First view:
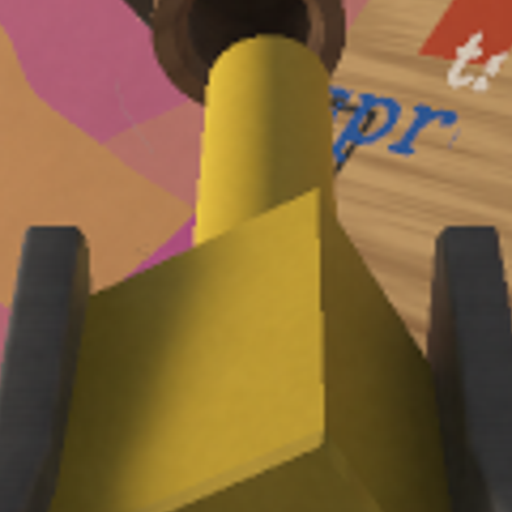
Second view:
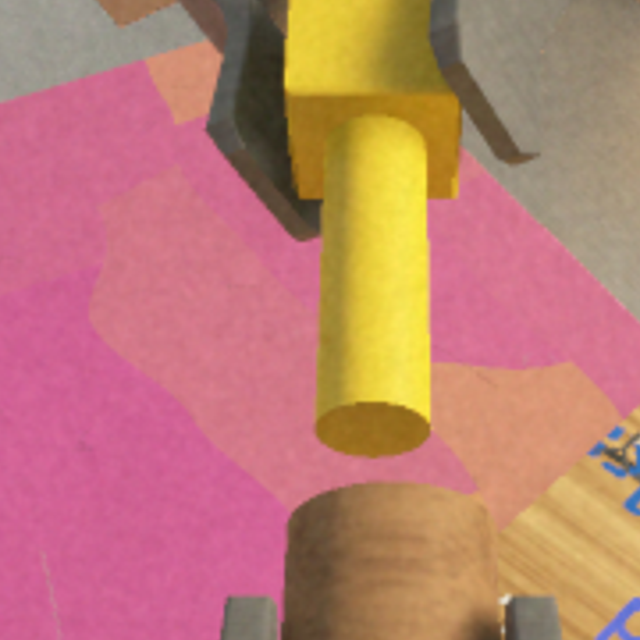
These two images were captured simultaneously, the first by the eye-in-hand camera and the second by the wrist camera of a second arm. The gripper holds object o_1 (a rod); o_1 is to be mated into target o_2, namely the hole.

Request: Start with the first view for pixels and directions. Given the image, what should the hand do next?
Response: Move the rod 1.7 mm to the left. Then slide it straight in.
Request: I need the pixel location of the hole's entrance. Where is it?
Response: (248, 32)
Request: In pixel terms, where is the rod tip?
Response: (269, 90)
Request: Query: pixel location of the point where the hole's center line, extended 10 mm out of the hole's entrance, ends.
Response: (247, 93)
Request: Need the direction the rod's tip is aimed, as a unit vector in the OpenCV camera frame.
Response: [-0.01, -0.40, 0.92]
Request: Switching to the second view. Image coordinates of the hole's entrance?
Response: (391, 531)
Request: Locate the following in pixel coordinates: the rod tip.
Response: (372, 430)
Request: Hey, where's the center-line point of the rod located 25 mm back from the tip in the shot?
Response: (374, 200)
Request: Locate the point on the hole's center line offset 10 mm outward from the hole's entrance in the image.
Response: (391, 424)
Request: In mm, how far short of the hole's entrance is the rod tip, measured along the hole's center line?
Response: 9.8 mm
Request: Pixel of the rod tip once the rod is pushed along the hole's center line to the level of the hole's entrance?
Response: (371, 535)
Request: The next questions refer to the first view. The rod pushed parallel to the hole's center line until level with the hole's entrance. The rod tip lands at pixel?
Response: (268, 31)
